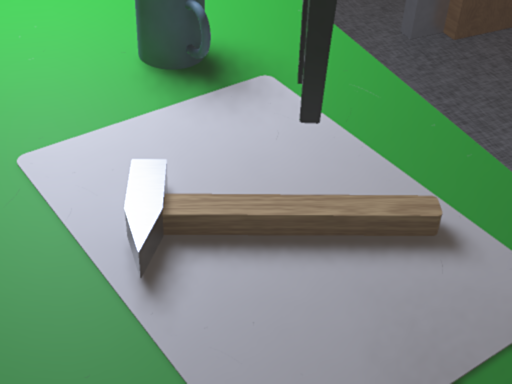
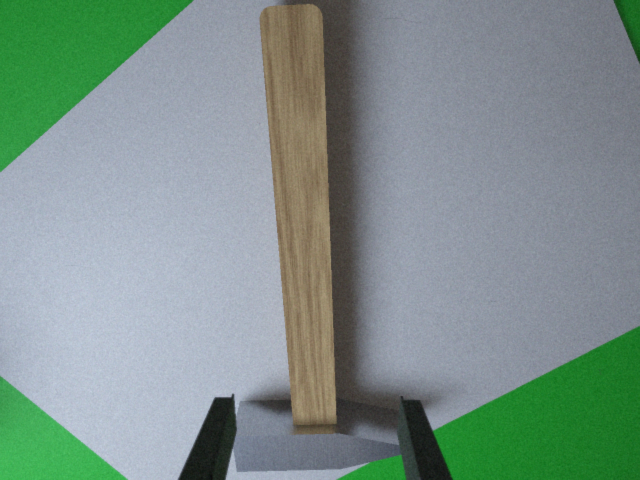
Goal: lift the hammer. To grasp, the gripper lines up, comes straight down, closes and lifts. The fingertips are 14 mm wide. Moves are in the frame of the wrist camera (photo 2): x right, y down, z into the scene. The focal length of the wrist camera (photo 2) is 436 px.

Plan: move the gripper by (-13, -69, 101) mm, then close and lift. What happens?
It swings in the fingers, since they grip too far from its center of mass.

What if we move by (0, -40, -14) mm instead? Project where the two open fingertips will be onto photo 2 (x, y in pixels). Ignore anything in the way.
(225, 283) and (407, 286)

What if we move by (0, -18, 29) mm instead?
(250, 331) and (384, 333)
